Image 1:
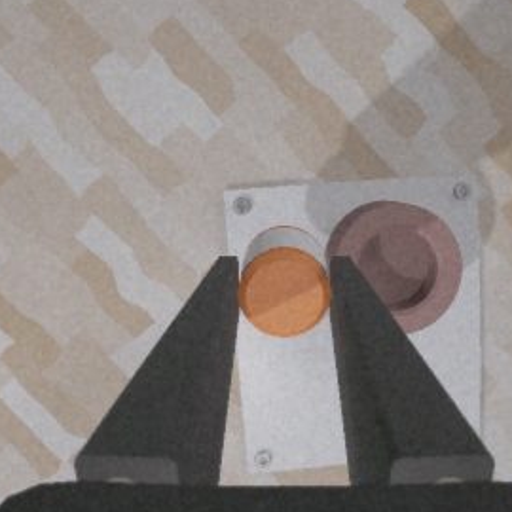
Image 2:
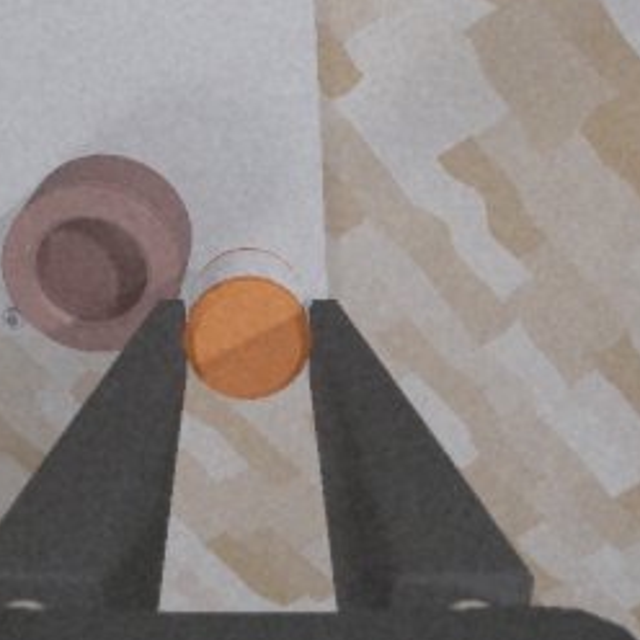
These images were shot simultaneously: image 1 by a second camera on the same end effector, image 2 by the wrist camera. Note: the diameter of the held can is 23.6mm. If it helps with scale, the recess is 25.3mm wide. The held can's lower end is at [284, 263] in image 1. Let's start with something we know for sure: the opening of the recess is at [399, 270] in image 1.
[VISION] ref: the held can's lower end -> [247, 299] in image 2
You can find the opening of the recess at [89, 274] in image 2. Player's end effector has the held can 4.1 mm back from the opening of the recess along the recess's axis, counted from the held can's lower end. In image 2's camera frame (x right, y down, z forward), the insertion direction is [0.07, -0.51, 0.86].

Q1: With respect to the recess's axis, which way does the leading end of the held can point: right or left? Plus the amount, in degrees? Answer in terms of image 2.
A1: 0°

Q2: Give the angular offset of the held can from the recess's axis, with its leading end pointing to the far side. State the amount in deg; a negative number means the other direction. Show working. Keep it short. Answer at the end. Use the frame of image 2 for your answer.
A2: Leading end at [247, 299]
20 mm back along its center line: [247, 330]
If it were straight, that would be at [240, 348]
The difference has a component of 17.7 px to the near side
At about 4.49 px/mm, that's 17.7 / 4.49 = 3.9 mm
Its back end leans asin(3.9 / 20) = 11° that way, so its leading end points to the far side
So: 11
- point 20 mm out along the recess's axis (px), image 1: [415, 280]
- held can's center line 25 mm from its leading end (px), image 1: [284, 293]
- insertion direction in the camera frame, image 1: [-0.07, -0.16, 0.99]
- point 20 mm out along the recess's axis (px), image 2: [68, 319]
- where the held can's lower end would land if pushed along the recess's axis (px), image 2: [248, 290]
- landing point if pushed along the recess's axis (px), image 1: [283, 261]
